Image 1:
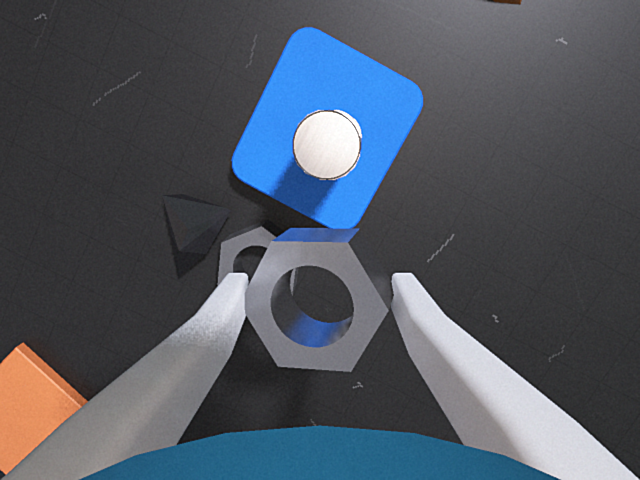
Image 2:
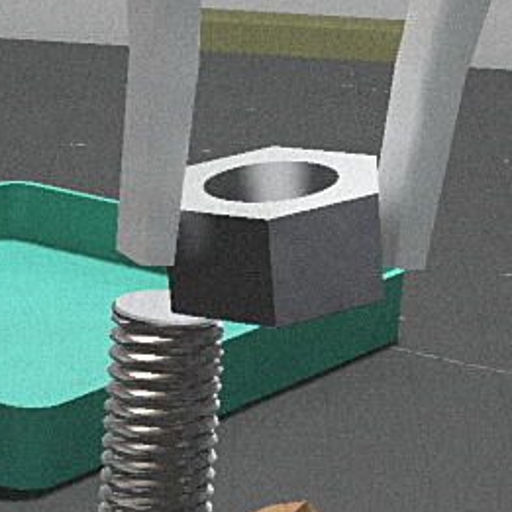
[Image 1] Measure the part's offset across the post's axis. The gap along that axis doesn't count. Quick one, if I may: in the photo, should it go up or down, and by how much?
Up, 36.7 mm
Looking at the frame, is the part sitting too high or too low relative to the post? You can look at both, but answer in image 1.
Too low
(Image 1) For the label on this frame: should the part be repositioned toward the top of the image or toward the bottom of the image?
Top
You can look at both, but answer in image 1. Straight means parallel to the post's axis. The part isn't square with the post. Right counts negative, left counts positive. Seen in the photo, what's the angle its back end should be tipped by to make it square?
-9.5°
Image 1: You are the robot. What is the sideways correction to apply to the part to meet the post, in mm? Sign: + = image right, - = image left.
-1.0 mm
